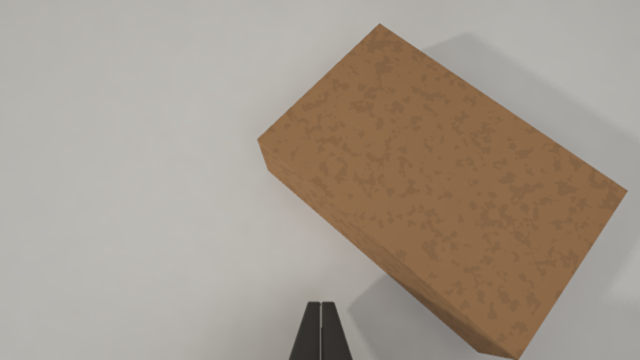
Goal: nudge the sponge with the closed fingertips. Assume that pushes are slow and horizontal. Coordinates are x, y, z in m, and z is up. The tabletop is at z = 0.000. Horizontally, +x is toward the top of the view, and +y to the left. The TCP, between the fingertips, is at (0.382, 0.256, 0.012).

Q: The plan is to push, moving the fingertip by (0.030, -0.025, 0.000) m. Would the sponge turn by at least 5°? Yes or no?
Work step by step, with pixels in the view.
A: The push goes from (321, 311) to (393, 219).
In the view, it goes mostly up.
The center of mass is at (426, 179).
The push's line passes through the center of mass.
Pushing up, through the center of mass, slides it with almost no turn.
Answer: No

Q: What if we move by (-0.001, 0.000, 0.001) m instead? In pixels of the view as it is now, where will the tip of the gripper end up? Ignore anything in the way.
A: (321, 314)
